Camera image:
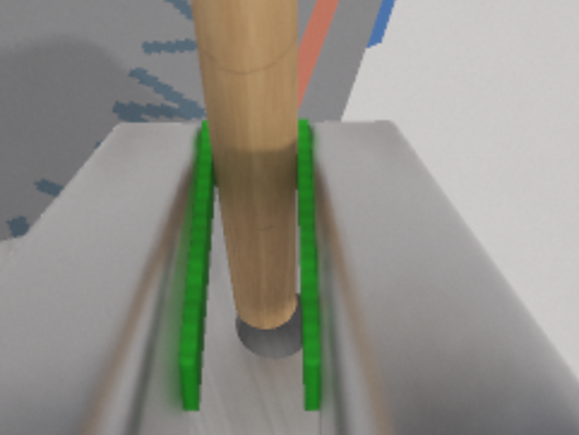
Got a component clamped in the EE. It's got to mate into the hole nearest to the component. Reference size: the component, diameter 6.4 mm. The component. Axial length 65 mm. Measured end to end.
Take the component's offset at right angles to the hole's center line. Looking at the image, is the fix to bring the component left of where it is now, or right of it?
The fix is to bring it right.

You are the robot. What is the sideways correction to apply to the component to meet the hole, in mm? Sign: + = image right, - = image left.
+1 mm

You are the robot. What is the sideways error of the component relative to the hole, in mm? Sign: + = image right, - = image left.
-1 mm
